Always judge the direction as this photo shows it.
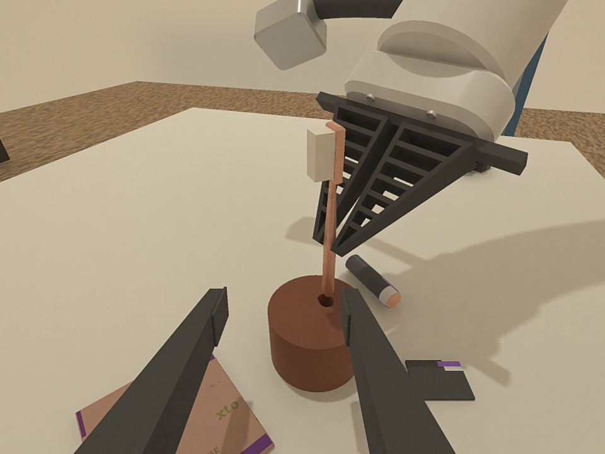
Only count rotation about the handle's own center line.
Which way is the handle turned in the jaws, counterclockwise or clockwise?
Clockwise
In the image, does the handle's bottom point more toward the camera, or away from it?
Away
